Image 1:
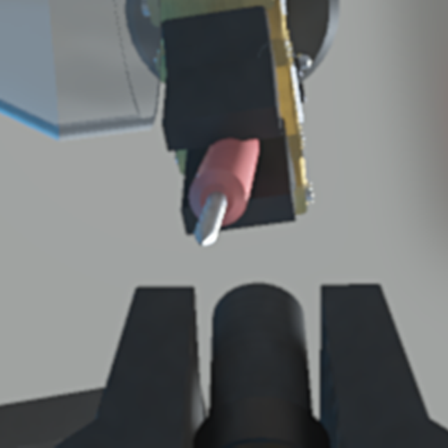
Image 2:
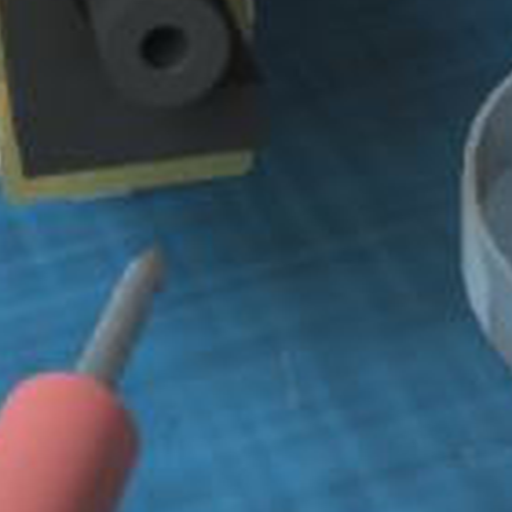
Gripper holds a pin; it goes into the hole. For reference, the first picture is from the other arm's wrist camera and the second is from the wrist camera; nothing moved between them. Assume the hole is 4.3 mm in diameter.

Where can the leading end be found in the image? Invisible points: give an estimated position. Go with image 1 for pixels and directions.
x=201, y=244
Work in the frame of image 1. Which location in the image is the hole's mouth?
x=258, y=320
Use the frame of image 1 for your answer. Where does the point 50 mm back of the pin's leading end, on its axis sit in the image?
x=227, y=170
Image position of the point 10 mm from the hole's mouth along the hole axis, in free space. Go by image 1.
x=256, y=268
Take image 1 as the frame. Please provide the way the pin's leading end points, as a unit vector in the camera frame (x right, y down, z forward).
[-0.10, 0.06, -0.99]
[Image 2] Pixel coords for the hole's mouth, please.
x=165, y=49
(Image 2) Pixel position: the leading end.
x=159, y=247
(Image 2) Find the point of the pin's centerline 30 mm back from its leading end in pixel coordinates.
x=63, y=448
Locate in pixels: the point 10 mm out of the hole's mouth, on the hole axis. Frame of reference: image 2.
x=182, y=97
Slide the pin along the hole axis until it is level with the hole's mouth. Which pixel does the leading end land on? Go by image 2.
x=127, y=133
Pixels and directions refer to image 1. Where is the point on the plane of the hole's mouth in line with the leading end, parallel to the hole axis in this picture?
x=195, y=348
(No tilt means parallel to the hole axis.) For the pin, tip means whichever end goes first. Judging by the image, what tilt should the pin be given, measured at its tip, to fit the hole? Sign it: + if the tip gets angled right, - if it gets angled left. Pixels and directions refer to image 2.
-19°
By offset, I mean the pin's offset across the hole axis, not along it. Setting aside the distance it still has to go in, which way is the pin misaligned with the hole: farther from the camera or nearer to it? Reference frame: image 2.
Farther
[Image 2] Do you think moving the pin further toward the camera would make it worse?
No
